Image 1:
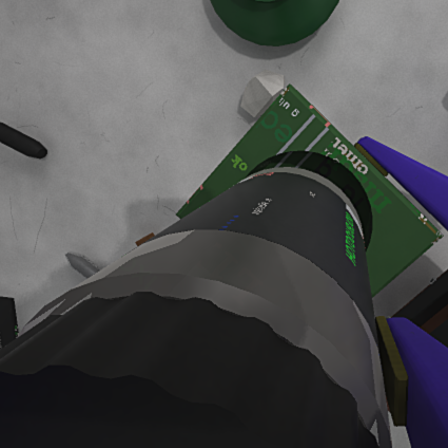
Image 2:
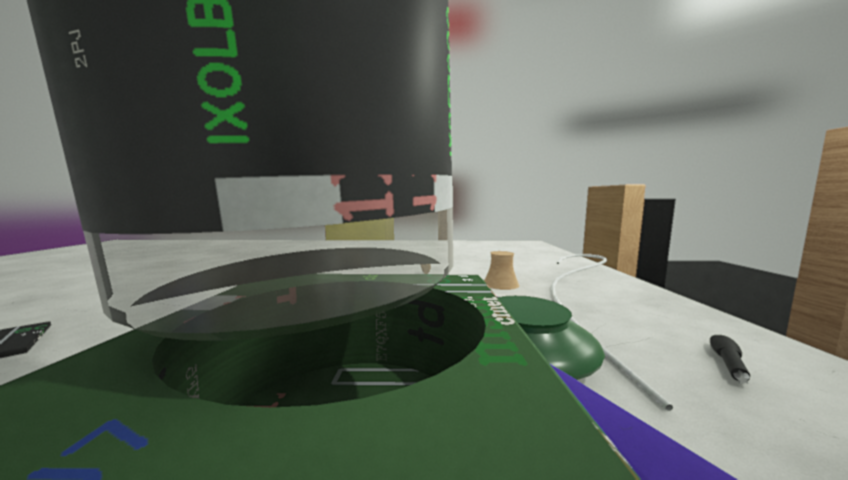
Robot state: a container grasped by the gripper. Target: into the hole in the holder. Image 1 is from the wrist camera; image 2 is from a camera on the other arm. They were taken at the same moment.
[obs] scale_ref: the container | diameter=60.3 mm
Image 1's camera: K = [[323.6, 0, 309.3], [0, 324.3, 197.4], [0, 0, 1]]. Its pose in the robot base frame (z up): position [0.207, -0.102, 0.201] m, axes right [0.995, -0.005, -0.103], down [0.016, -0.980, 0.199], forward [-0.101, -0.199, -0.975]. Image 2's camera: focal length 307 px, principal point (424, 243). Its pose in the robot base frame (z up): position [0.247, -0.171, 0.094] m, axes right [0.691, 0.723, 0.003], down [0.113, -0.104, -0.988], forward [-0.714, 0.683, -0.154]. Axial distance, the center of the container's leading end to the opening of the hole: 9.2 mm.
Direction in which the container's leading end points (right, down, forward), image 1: [0.11, -0.25, 0.96]
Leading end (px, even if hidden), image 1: (288, 239)
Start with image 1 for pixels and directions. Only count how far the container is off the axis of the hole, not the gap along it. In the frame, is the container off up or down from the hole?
down
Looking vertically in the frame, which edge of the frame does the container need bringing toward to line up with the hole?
The top edge
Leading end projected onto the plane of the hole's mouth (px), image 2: (312, 316)
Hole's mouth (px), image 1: (300, 222)
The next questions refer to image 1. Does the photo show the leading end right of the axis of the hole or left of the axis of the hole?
Left
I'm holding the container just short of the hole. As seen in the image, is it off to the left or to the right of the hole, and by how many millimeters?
To the left, 4 mm
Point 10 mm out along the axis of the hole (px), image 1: (296, 228)
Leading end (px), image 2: (310, 274)
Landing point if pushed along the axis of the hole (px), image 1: (292, 233)
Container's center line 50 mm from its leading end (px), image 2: (280, 6)
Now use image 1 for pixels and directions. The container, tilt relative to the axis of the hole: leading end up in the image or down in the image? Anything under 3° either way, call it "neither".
Up
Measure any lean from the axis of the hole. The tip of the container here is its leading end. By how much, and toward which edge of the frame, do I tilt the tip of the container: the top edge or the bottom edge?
4° toward the bottom edge
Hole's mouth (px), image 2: (341, 315)
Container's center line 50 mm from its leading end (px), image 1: (255, 311)
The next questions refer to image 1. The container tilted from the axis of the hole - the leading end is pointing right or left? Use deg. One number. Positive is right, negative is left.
-1
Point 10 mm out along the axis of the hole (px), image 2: (340, 269)
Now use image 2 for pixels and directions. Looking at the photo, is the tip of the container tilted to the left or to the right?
To the right.
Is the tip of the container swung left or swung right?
It's swung right.
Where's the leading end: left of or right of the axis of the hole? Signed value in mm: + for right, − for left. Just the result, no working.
-6
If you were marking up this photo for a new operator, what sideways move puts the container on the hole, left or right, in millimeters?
Right, 6 mm
